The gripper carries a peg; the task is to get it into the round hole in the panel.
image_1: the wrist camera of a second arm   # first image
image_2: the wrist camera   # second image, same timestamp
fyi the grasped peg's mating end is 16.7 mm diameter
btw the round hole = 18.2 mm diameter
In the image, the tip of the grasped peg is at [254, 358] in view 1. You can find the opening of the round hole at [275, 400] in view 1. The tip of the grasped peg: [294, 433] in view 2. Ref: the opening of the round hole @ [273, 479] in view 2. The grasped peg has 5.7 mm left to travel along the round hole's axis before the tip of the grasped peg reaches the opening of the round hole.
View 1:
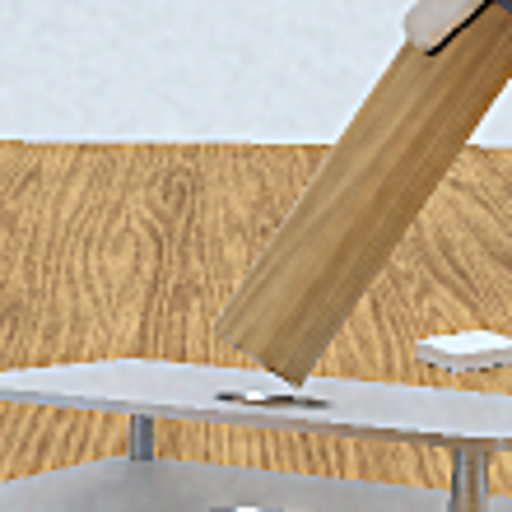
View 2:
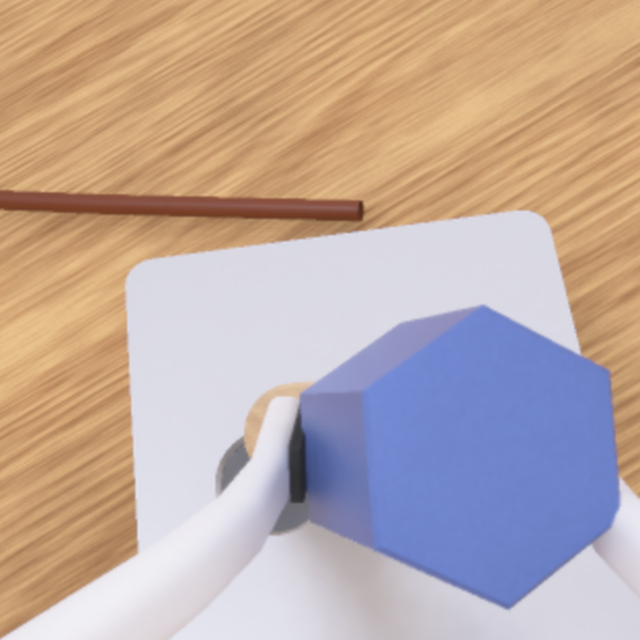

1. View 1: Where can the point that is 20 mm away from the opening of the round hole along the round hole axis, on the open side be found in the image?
[285, 268]

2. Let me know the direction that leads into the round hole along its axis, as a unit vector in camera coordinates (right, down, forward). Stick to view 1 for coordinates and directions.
[-0.08, 0.99, 0.12]

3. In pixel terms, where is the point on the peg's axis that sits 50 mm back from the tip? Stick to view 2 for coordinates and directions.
[376, 443]

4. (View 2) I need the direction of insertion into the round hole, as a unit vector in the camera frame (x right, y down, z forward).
[0.01, 0.46, 0.89]

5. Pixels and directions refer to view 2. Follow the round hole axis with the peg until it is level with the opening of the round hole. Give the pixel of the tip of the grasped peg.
[297, 447]

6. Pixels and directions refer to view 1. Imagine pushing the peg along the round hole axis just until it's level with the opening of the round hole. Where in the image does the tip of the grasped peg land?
[252, 395]

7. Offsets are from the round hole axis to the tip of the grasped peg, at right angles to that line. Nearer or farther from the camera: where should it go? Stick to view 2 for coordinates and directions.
nearer

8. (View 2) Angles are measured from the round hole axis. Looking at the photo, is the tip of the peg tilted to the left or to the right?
To the left.

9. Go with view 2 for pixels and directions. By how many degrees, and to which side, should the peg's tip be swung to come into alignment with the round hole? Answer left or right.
10.3 degrees, right

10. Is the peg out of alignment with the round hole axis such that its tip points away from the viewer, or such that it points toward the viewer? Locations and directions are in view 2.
away

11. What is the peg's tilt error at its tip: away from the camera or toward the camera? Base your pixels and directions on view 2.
The tip is off by 29.0° away from the camera.

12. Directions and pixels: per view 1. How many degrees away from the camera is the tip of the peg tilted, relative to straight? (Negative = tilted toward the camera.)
-6.0°

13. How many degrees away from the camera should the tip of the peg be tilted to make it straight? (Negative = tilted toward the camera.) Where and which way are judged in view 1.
6.0°
